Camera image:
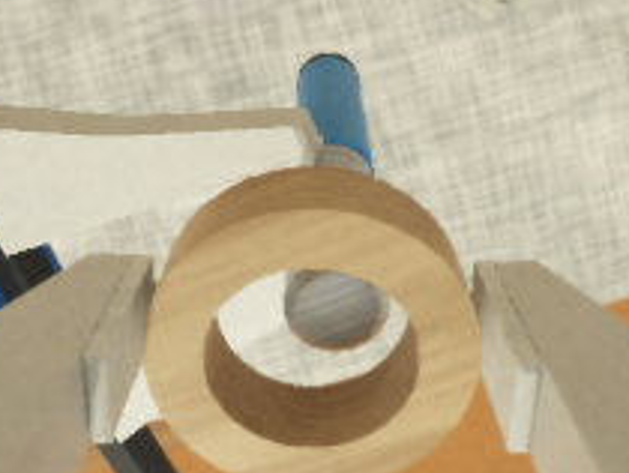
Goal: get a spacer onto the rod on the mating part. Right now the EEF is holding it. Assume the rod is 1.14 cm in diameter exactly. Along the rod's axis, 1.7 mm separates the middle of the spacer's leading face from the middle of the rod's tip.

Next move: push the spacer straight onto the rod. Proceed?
Yes. It's lined up and straight, so guide it straight on.
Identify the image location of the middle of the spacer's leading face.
(312, 306)
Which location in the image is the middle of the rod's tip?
(336, 311)
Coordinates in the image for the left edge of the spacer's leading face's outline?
(161, 305)
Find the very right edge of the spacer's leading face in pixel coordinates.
(464, 302)
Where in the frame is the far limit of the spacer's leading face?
(314, 427)
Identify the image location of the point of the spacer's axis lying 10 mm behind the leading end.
(311, 358)
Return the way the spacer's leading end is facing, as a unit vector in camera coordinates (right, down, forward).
[0.03, -0.20, 0.98]
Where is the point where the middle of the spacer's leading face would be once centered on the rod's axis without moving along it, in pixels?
(337, 319)
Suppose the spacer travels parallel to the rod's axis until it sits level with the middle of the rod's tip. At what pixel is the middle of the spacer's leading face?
(312, 298)
